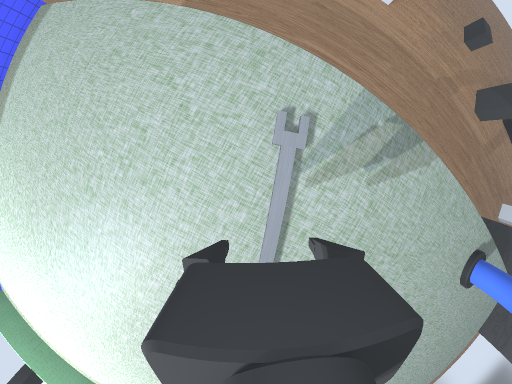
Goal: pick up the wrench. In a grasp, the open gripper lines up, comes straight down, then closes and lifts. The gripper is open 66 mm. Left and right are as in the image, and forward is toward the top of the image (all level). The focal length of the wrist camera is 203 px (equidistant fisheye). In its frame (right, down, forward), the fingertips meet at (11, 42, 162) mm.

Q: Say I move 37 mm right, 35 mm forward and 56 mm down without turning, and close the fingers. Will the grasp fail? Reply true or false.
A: false

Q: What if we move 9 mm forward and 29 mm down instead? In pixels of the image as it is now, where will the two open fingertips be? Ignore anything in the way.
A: (232, 223) and (301, 221)

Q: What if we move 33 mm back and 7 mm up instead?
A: (229, 281) and (306, 279)

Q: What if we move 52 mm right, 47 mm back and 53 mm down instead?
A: (281, 262) and (335, 258)

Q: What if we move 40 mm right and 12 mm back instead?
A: (277, 256) and (349, 251)
